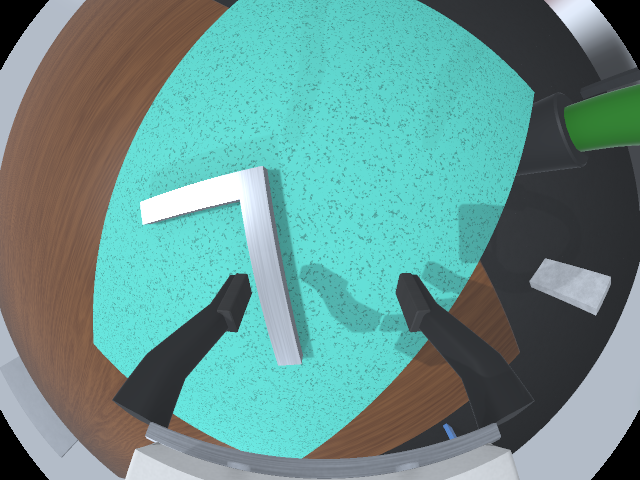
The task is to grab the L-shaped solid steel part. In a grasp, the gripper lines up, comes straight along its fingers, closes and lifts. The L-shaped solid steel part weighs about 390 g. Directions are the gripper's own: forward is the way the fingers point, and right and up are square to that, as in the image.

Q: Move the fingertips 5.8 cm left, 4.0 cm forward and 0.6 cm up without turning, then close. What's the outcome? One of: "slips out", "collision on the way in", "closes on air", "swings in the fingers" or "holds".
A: holds

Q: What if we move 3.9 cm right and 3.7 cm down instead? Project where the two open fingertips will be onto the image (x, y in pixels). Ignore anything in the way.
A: (327, 333) and (441, 325)

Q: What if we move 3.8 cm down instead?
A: (262, 332) and (384, 332)
